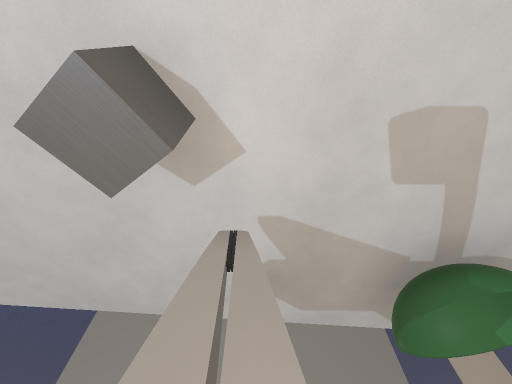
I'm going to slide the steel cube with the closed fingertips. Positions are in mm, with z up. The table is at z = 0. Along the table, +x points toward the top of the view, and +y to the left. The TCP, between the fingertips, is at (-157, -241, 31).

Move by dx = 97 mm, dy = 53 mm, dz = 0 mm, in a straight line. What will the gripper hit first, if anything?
The steel cube

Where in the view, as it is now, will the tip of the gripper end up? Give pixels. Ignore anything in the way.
(44, 11)

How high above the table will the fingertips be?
31 mm
